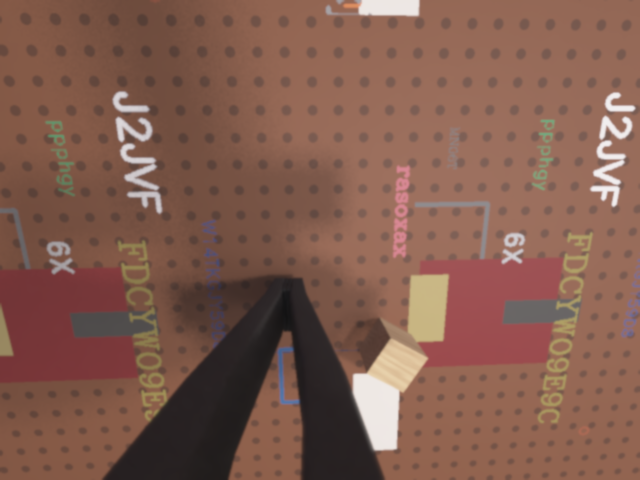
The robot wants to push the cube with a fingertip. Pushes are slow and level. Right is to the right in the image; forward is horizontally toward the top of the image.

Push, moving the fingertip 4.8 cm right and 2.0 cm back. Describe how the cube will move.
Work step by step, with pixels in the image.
The push goes from [289, 297] to [384, 332].
In the image, it goes mostly right.
The center of mass is at [390, 352].
The push's line passes above the center of mass.
Pushing right, above the center of mass, turns it clockwise.
Answer: It slides, and turns clockwise by about 25° (seen from above).
